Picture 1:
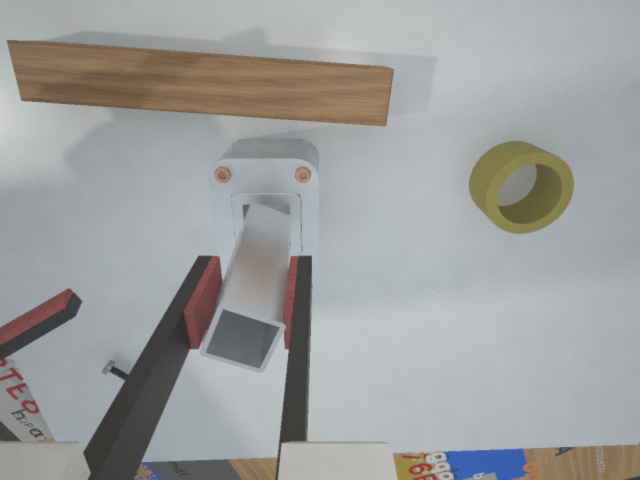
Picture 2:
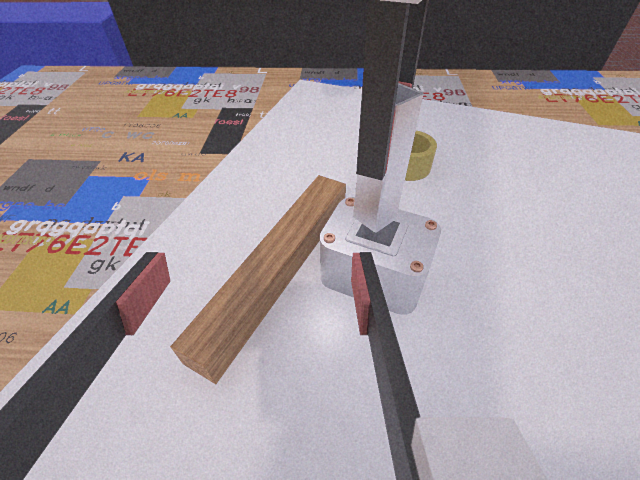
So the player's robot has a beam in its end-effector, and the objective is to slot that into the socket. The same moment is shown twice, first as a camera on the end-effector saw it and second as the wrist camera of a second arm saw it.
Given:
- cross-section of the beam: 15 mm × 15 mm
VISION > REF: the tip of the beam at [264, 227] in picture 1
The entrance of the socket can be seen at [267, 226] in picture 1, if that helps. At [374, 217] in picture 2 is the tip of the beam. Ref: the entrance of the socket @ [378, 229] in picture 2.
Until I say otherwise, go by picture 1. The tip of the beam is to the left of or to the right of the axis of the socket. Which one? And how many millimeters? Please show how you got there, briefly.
Tip at [264, 227], socket at [267, 226]
Gap along the axis ≈ 7.0 mm
Pushed straight in, it lands at [267, 219]
Its miss has a component of 1.9 px to the left
Scale that way ≈ 2.76 px/mm
Offset = 1.9 / 2.76 = 0.7 mm
=> 0.7 mm left
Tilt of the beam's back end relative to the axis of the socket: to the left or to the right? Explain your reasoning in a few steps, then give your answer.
Tip at [264, 227]
50 mm back along its center line: [247, 314]
If it were straight, that would be at [238, 314]
The difference has a component of 8.5 px to the right
At about 4.27 px/mm, that's 8.5 / 4.27 = 2.0 mm
Its back end leans asin(2.0 / 50) = 2° that way, so its tip points to the left
=> right
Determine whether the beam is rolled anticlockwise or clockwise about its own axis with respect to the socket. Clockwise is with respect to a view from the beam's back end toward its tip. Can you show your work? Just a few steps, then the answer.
Across its tip, its midline runs from [244, 219] to [284, 234]
Matched to the socket, that would run from [243, 227] to [286, 226]
So it's rolled about 24° clockwise
=> clockwise
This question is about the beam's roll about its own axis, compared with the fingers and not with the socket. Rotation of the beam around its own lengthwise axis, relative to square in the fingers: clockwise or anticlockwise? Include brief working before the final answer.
Across its tip, its midline runs from [244, 219] to [284, 234]
Square in the fingers, that would run from [243, 227] to [286, 226]
So it's rolled about 24° clockwise
=> clockwise
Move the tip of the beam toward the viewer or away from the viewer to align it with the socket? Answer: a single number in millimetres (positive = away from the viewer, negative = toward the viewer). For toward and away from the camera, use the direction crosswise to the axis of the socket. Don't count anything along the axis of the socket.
+2.5
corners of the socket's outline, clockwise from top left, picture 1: [242, 204], [289, 204], [291, 246], [246, 246]
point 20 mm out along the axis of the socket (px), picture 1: [260, 251]
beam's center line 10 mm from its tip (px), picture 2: [377, 200]
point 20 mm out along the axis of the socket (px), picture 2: [383, 197]
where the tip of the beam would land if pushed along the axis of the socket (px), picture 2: [373, 227]
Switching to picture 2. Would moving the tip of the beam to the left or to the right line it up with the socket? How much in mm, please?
2.5 mm right
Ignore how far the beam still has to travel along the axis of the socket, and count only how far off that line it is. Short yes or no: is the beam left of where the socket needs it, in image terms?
Yes
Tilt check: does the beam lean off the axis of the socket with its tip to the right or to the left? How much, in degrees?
1° left
